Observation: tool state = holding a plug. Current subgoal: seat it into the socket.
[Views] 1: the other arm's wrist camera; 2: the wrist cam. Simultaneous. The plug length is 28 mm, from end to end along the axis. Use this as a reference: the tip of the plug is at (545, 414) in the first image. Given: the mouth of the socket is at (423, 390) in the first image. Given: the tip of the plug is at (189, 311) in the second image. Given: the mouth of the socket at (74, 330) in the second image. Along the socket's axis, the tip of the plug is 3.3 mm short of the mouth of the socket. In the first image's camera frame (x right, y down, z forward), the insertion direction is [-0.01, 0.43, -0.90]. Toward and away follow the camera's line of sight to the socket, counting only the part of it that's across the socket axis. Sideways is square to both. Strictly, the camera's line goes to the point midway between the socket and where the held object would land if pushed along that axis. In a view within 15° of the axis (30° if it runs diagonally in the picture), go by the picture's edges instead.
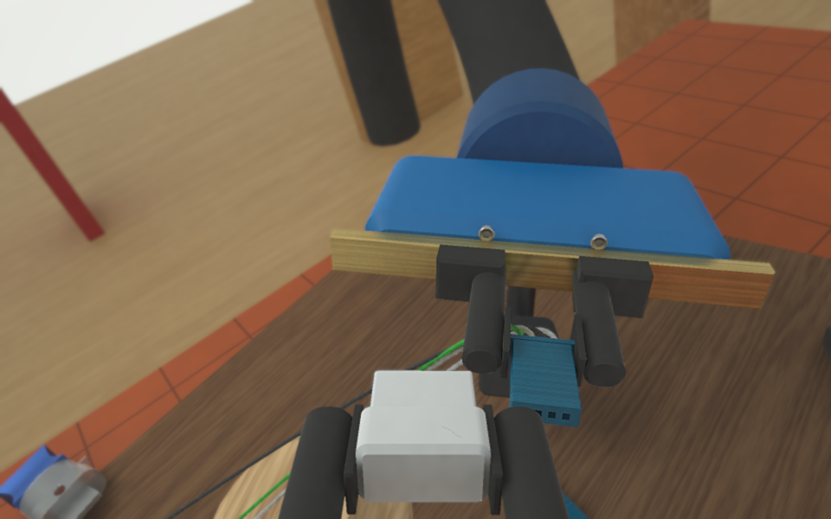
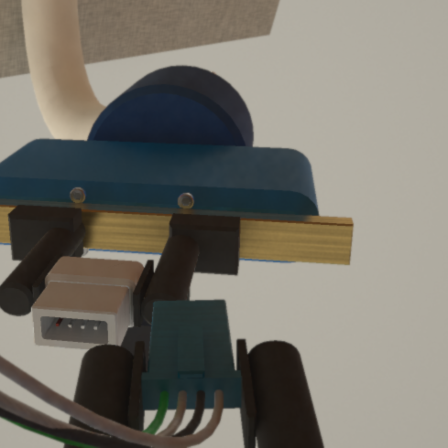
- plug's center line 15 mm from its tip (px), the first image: (542, 374)
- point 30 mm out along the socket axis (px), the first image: (423, 315)
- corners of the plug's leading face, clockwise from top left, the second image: (153, 300), (225, 298), (226, 322), (154, 323)
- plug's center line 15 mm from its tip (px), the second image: (190, 351)
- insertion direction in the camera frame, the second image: [0.15, -0.31, 0.94]
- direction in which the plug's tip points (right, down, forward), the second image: [0.00, -0.29, 0.96]
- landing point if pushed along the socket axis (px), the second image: (192, 303)
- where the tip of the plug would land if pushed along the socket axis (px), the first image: (548, 424)

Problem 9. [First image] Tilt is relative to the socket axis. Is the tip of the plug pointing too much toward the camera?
Yes

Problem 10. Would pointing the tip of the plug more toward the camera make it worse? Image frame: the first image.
Yes

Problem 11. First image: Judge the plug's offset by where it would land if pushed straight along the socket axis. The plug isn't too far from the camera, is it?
Yes, it is.

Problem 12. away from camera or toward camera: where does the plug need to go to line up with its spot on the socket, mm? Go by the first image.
toward camera, 13 mm

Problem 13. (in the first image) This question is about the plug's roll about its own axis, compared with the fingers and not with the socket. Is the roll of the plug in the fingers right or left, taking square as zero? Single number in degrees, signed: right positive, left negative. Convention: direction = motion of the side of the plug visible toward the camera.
0

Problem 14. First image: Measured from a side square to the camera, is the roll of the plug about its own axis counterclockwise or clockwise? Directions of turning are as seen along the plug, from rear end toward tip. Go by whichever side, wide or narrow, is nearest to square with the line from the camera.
counterclockwise

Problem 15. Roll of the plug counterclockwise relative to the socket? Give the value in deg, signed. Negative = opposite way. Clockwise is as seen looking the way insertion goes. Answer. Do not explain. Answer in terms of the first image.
2

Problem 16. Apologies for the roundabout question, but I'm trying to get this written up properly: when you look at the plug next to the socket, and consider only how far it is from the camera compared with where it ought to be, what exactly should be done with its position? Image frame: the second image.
Move it farther from the camera

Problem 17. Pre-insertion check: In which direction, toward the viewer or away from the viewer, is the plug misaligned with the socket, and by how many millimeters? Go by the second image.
Toward the viewer, 18 mm
